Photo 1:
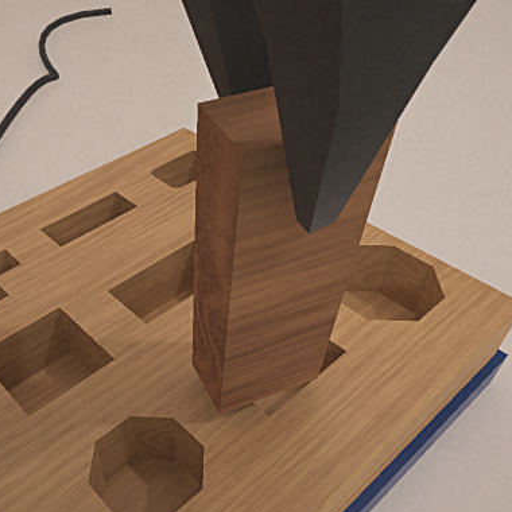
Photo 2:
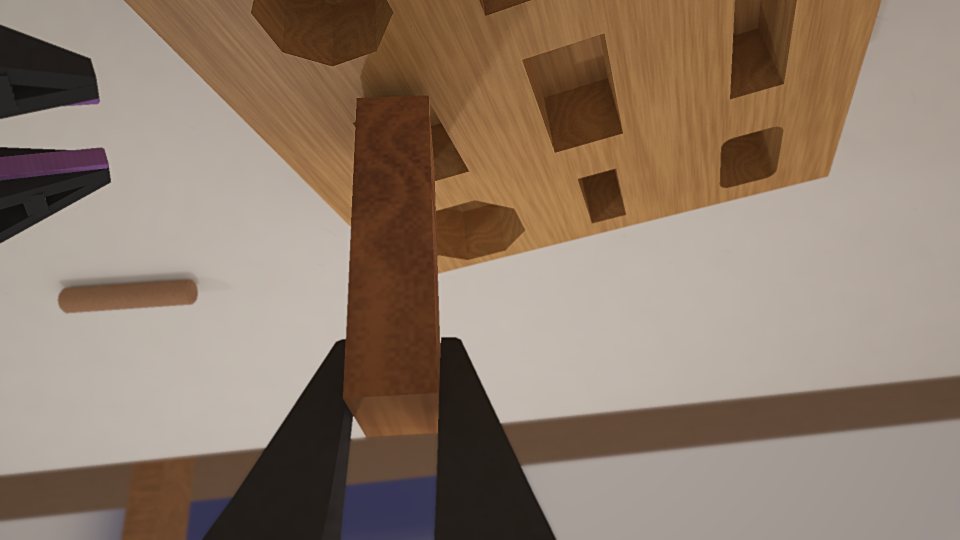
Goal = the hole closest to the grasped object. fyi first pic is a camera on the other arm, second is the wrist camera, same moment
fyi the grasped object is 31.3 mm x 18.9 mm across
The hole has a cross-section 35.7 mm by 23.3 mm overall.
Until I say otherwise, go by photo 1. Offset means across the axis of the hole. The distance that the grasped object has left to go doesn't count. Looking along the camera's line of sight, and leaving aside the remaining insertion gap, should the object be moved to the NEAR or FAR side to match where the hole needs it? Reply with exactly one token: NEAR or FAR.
FAR

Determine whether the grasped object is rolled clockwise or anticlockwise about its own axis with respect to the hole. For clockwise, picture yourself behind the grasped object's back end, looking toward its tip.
Clockwise

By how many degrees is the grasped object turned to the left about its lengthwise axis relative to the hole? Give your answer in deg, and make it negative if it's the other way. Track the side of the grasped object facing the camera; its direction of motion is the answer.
19

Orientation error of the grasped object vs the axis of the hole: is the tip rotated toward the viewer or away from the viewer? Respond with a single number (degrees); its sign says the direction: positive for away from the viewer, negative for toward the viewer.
2

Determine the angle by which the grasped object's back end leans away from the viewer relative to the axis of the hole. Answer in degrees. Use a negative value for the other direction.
-2
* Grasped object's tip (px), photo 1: (253, 371)
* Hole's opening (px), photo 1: (280, 360)
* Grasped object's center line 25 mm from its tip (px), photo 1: (263, 314)
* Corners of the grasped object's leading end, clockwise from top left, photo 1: (192, 364), (284, 332), (317, 378), (219, 414)
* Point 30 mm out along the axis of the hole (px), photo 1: (292, 289)
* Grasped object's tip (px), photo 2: (398, 136)
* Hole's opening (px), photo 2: (414, 148)
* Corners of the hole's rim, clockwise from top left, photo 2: (352, 123), (427, 98), (469, 171), (404, 190)
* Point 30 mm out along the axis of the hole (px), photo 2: (419, 231)
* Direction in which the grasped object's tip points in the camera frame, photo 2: [-0.06, -0.87, 0.48]
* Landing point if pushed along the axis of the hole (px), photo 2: (398, 123)
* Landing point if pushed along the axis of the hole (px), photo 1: (252, 381)

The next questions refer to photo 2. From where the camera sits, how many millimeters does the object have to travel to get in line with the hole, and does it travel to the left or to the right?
4.5 mm, to the right
